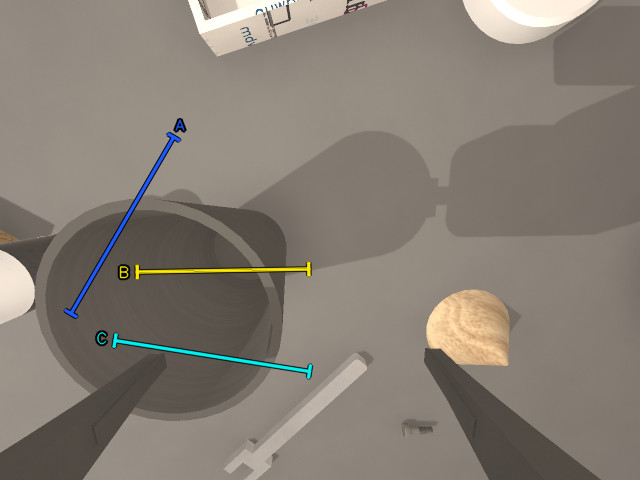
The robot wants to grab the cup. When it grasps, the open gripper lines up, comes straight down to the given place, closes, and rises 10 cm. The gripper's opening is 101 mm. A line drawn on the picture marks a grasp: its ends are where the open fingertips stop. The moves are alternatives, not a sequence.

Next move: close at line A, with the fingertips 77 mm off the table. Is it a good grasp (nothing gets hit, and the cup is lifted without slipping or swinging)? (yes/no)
no

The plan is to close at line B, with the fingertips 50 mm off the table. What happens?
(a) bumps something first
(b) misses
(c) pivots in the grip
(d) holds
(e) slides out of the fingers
d
